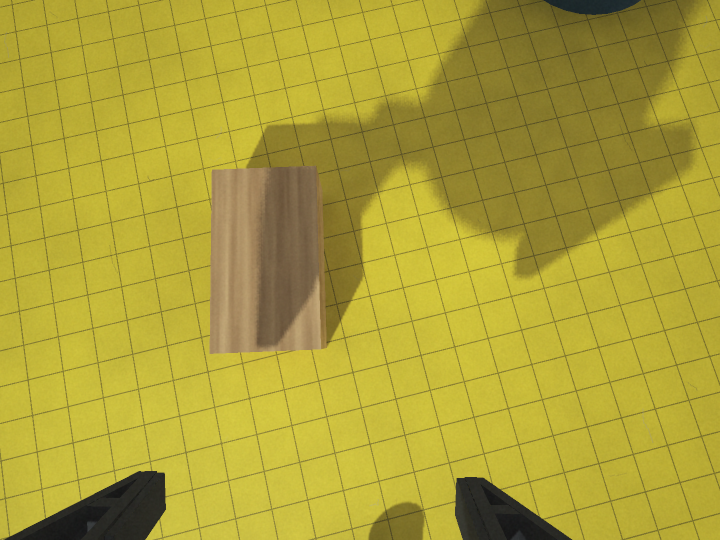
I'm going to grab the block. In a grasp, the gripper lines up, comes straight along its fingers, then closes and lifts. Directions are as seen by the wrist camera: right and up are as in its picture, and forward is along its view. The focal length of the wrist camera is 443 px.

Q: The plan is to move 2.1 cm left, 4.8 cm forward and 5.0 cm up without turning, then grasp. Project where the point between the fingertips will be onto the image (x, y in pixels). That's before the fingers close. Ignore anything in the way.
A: (263, 264)

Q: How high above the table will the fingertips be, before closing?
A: 1.7 cm

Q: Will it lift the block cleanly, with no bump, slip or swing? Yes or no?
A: Yes

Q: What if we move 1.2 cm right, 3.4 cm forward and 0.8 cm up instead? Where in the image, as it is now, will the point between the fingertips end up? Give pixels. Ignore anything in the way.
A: (365, 407)
